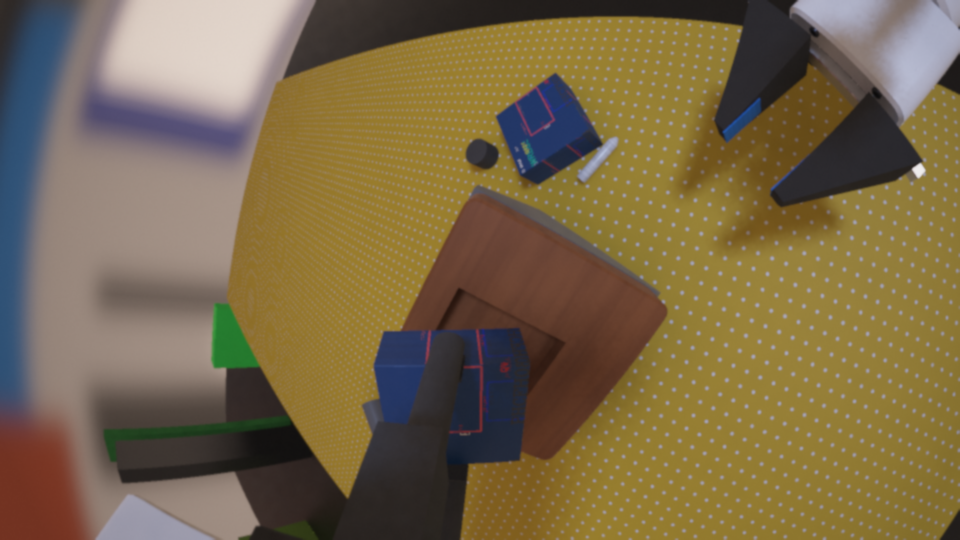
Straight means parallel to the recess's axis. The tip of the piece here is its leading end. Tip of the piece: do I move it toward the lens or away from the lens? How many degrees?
Away from the lens, 3.1°
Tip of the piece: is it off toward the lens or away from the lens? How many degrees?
Toward the lens, 3.1°
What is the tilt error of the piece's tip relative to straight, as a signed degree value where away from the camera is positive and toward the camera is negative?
-3.1°
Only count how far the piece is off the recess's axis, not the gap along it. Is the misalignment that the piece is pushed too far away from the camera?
No
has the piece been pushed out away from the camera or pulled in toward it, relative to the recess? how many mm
pulled in toward the camera, 2 mm
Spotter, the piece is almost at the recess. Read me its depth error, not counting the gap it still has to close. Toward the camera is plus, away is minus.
+2 mm
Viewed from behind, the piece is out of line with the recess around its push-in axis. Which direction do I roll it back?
Clockwise
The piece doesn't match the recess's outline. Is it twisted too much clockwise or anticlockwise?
anticlockwise
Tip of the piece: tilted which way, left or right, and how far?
9.0° to the left
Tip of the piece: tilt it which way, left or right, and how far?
9.0° to the right
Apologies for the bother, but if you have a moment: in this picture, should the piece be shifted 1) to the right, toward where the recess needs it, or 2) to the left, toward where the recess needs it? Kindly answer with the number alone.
1
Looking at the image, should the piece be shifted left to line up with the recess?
No
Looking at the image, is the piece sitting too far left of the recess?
Yes
